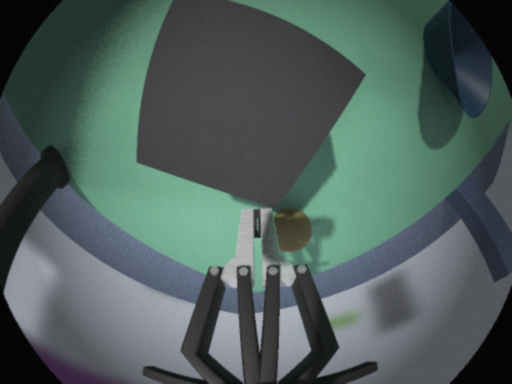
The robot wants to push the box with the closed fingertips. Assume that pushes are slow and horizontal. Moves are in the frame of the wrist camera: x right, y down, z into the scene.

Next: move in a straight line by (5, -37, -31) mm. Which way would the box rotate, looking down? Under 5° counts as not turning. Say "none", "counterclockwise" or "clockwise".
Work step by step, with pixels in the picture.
The push goes from (257, 216) to (267, 156).
In the picture, it goes mostly up.
The center of mass is at (240, 96). Projected to the push's height, it's at (235, 106).
The push's line passes right of the center of mass.
Pushing up, right of the center of mass, turns it counterclockwise.
Answer: counterclockwise

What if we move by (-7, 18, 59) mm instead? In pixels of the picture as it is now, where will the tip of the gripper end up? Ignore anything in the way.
(250, 224)

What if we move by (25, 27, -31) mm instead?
(299, 267)

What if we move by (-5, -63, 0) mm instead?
(250, 131)

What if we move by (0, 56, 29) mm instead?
(256, 268)

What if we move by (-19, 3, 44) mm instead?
(237, 213)

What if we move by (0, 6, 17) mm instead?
(256, 220)

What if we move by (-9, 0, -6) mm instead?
(243, 217)

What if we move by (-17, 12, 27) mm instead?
(238, 224)
